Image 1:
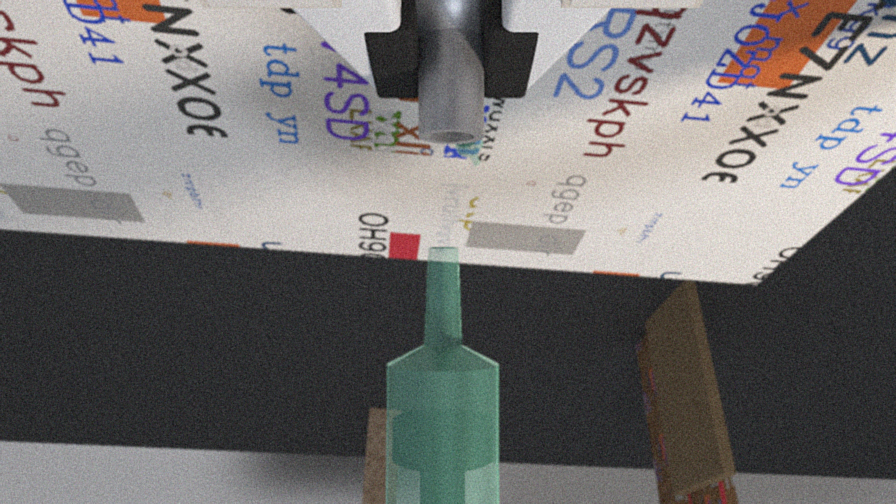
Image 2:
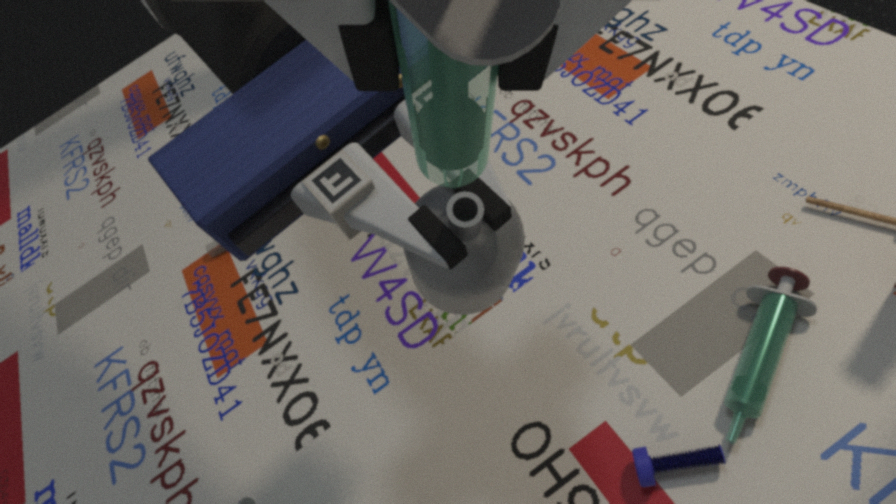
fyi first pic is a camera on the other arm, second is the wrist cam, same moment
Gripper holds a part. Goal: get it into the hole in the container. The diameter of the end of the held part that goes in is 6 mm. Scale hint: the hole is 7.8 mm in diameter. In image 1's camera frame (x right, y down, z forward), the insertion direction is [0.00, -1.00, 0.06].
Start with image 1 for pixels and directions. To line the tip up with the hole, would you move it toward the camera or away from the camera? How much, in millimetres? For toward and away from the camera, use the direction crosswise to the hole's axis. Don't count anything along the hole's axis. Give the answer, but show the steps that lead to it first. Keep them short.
Image 1: tip at x=443, y=247, hole at x=451, y=137
Image 2: tip at x=453, y=180, hole at x=465, y=209
Let g be the gap along the axis, d the offset away from image 1's camera, and s the offset to the right in image 1
s ≈ -1.3 mm
In image 1 it looks 17.6 mm out along the axis: 0.97 g + 0.22 d = 17.6
In image 2 it looks 7.6 mm out along the axis: 0.31 g - 0.68 d + 0.66 s = 7.6
Solving: g = 19.0 mm, d = -3.8 mm
Final answer: Away, 3.8 mm
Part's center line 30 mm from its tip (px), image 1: x=442, y=436
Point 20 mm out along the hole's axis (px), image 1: x=451, y=254
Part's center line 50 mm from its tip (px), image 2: x=450, y=87
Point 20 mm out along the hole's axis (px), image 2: x=466, y=186
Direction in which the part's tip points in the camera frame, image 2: [0.01, 0.26, 0.97]
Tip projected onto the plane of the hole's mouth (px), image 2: x=453, y=202
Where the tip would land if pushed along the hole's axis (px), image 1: x=443, y=131
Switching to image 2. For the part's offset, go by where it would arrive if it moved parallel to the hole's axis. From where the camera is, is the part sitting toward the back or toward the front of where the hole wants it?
back
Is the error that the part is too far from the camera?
Yes
